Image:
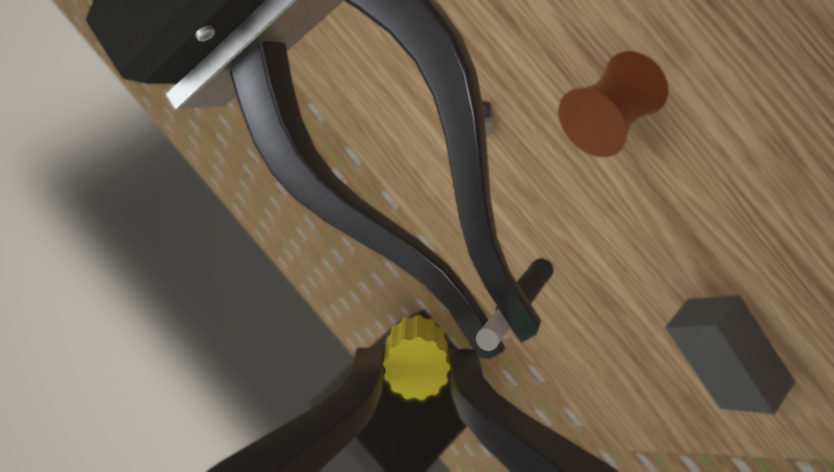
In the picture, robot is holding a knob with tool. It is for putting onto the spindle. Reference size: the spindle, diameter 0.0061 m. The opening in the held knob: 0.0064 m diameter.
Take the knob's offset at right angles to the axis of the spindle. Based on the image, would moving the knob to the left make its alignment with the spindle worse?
Yes
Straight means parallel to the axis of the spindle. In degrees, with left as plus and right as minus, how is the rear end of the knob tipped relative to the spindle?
-20.9°
